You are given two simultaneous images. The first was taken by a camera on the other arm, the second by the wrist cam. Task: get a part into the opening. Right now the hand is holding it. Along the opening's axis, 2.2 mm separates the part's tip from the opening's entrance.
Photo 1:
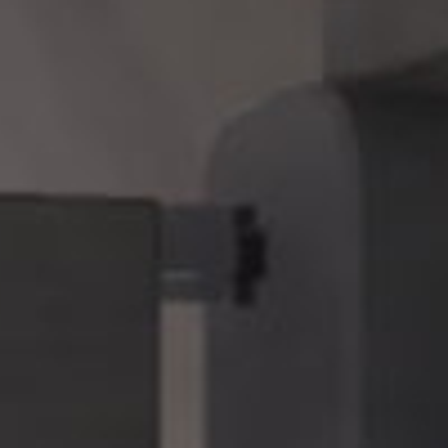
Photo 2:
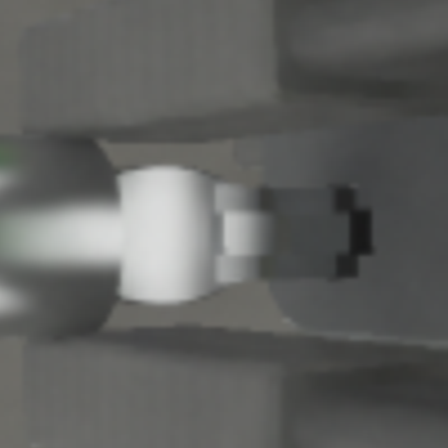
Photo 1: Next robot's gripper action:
It's lined up and straight, so push it straight in.
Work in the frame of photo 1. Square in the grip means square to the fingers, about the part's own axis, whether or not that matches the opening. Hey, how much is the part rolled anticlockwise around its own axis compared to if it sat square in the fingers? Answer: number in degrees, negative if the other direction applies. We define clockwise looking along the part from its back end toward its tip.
0
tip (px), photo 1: (219, 254)
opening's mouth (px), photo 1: (244, 255)
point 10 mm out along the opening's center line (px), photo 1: (129, 252)
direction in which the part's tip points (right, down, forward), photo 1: [0.87, 0.00, 0.49]
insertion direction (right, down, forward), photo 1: [0.87, 0.00, 0.49]
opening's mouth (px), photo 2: (342, 232)
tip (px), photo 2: (322, 232)
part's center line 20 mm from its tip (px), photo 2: (125, 235)
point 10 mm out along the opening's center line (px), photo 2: (250, 233)
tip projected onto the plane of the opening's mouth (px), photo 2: (342, 232)
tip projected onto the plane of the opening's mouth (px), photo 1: (244, 255)
